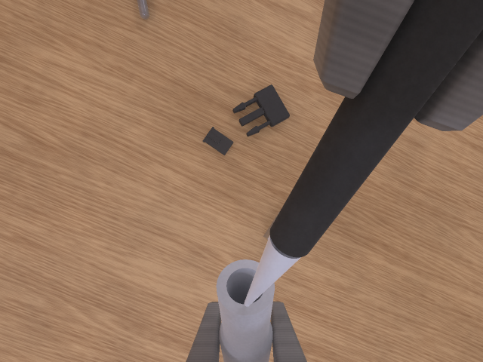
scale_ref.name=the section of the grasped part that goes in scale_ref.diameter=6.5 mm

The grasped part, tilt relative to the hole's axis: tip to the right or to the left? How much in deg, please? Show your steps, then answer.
Tip at (246,303)
50 mm back along its center line: (390,88)
If it were straight, that would be at (246,74)
The difference has a component of 151.6 px to the right
At about 10.06 px/mm, that's 151.6 / 10.06 = 15.1 mm
Its rear end leans asin(15.1 / 50) = 18° that way, so its tip points to the left
So: Left, 18°
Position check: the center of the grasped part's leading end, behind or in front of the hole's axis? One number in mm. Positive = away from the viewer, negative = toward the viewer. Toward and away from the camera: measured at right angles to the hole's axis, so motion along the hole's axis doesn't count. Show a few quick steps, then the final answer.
Tip at (246,303), hole at (245,285)
Gap along the axis ≈ 1.6 mm
Pushed straight in, it lands at (246,306)
Its miss has a component of 21.5 px toward the viewer
Scale that way ≈ 4.28 px/mm
Offset = 21.5 / 4.28 = 5.0 mm
So: -5.0
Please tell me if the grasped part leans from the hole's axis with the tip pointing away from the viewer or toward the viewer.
Toward
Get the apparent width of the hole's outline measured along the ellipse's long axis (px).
38 px
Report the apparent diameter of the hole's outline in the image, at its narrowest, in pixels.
36 px
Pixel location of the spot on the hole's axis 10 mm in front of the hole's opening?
(245,262)
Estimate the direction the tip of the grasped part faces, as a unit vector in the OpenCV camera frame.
[-0.29, 0.73, 0.62]
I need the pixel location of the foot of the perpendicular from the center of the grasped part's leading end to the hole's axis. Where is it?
(245,282)
